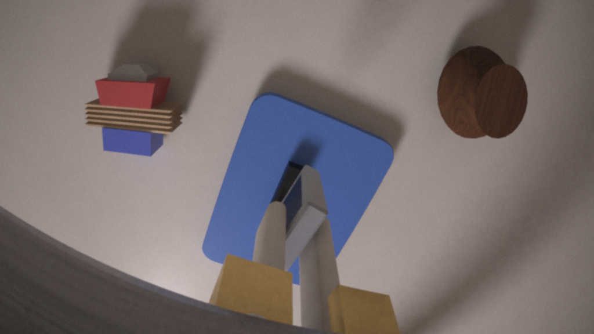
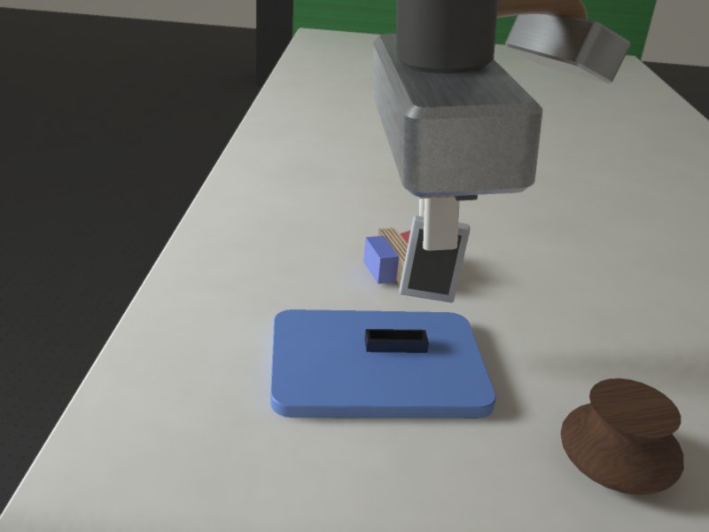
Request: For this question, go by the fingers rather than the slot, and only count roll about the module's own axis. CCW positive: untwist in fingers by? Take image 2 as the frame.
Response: +8°

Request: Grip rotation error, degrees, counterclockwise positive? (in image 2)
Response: -8°

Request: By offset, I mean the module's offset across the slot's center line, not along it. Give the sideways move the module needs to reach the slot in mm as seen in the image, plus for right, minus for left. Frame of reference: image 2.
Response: -14.3 mm

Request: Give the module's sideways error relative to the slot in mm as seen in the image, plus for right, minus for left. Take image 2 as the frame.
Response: +14.3 mm

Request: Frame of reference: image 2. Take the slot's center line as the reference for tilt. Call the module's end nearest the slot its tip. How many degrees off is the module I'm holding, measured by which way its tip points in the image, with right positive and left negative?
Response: -4°

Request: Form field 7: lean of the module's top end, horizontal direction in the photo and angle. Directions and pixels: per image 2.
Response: Right, 4°

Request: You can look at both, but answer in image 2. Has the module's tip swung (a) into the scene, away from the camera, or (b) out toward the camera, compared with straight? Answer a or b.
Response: b

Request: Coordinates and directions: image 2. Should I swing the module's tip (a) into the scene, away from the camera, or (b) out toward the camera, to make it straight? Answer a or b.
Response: a

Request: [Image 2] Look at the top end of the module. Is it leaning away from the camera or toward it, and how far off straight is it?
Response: Away from the camera, 8 degrees

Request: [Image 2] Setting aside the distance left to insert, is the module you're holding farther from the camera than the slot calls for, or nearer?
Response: Farther

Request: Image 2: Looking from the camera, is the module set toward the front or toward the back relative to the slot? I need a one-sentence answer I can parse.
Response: It is set toward the back.

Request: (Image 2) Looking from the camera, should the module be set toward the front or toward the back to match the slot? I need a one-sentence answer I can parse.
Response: It should be set toward the front.

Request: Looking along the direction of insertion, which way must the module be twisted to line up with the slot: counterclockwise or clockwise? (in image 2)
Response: counterclockwise
